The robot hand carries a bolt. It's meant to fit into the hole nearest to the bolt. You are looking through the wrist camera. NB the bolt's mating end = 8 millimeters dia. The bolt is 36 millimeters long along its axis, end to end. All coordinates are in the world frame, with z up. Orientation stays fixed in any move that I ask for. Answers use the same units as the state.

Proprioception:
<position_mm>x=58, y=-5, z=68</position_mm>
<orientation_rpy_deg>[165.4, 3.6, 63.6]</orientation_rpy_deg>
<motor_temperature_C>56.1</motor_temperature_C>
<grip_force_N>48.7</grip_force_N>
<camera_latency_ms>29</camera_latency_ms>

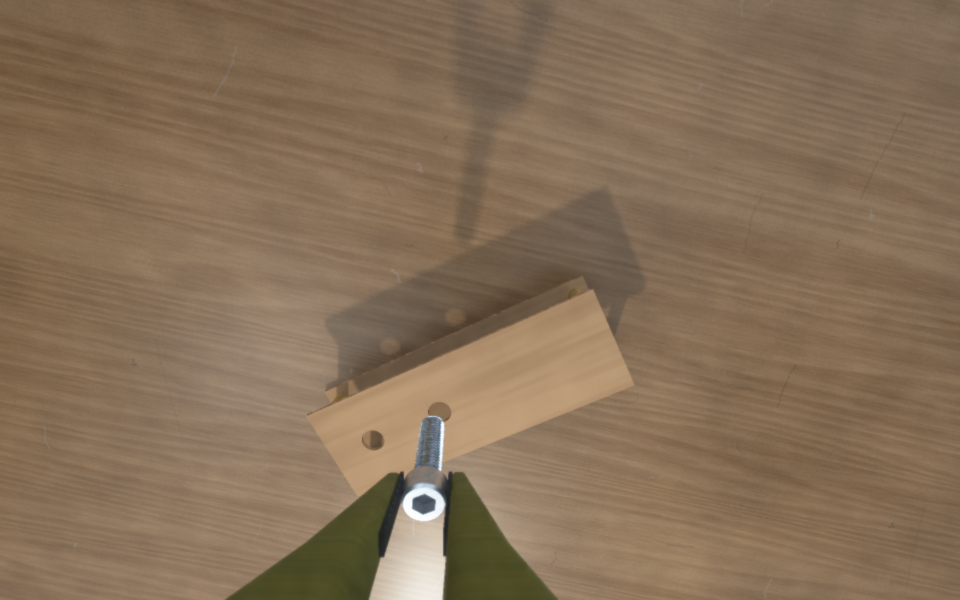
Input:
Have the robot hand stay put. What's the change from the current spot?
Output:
x=0, y=0, z=0
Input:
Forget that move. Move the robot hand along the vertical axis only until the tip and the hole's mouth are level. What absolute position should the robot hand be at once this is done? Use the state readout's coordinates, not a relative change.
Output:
x=58, y=-5, z=51
